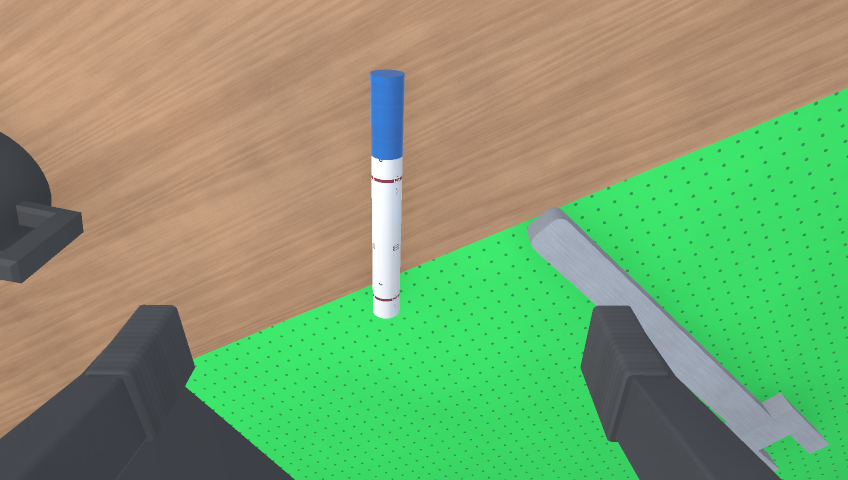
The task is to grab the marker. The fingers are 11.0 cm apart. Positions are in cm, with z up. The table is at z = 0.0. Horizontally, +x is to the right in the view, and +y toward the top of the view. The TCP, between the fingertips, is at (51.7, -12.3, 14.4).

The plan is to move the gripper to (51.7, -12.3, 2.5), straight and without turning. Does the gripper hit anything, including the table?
No.
